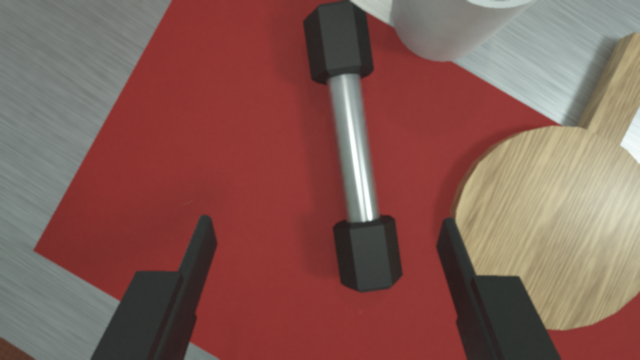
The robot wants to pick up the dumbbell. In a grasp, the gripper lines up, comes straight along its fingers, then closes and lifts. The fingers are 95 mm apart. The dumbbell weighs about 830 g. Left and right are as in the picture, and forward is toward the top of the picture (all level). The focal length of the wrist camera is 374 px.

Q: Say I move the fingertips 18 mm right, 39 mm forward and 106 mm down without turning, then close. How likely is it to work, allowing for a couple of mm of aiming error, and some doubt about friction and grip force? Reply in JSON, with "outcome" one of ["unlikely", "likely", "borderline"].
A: {"outcome": "borderline"}
